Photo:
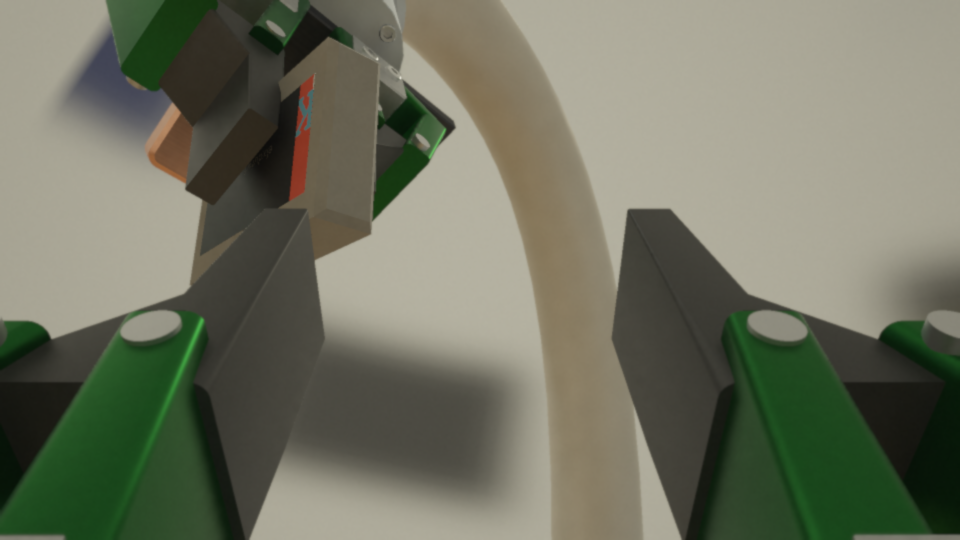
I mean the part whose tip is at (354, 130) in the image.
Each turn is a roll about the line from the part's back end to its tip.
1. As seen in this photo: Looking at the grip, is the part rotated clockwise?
no

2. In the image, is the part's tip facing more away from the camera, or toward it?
toward

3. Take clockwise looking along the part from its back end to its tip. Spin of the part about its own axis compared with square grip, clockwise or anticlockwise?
clockwise

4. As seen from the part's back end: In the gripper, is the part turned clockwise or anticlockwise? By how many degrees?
clockwise, 15°
